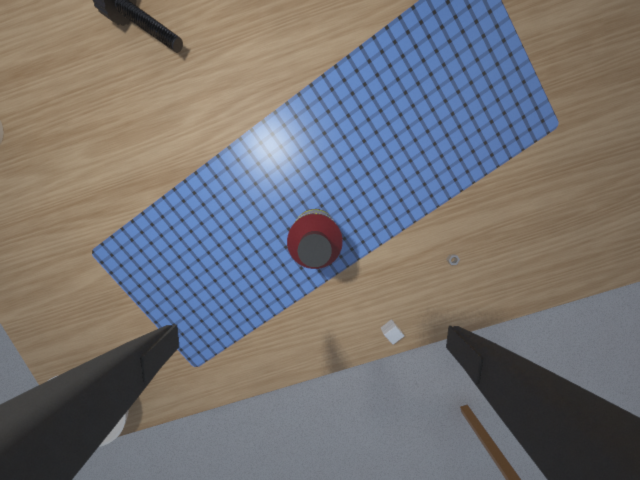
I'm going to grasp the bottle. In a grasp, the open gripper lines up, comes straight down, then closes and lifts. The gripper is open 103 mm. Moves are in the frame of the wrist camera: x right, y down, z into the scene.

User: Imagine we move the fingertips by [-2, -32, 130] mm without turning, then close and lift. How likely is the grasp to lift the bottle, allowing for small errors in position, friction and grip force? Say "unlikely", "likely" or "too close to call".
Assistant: likely

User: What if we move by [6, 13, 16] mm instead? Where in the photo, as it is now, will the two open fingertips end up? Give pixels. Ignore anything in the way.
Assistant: [213, 351] and [442, 352]

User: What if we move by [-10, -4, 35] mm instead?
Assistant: [196, 302] and [393, 303]
